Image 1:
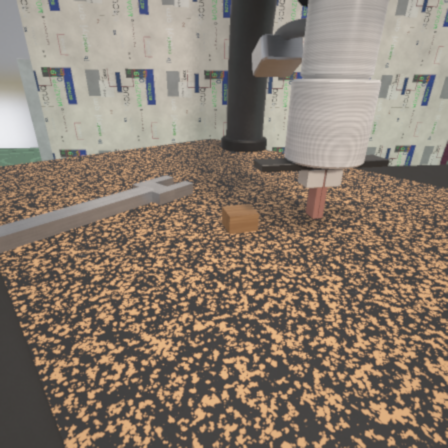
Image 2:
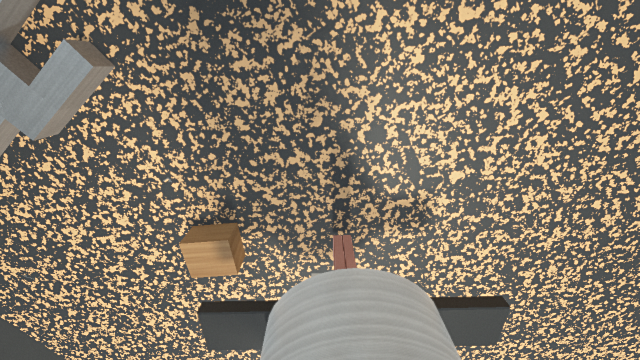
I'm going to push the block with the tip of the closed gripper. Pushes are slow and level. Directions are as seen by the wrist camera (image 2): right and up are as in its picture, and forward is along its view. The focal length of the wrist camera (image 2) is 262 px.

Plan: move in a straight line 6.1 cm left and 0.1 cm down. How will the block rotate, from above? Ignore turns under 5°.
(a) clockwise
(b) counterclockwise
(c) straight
c
